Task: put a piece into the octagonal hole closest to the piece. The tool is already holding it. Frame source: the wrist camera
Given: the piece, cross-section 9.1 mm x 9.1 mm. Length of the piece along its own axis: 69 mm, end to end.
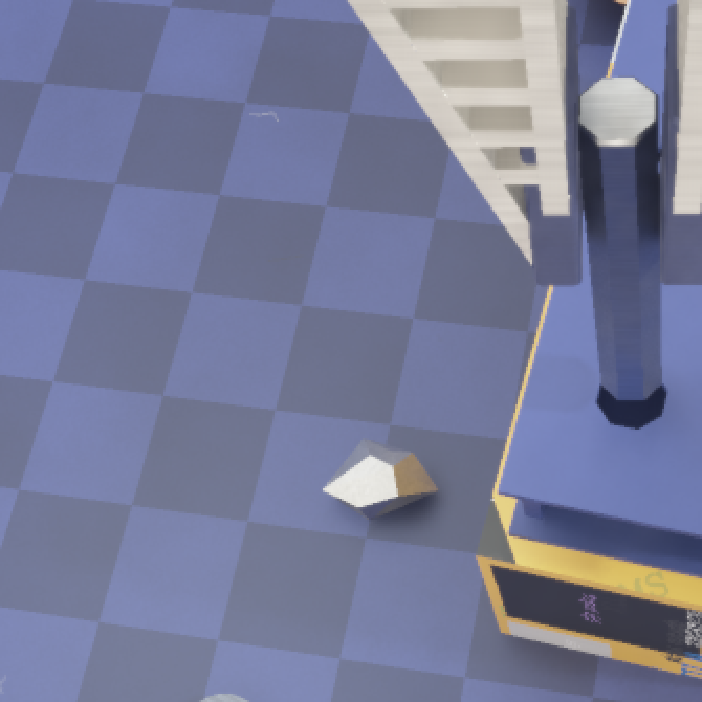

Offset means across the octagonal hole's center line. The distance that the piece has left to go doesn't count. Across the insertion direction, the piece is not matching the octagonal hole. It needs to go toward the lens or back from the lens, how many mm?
Toward the lens, 0.8 mm.
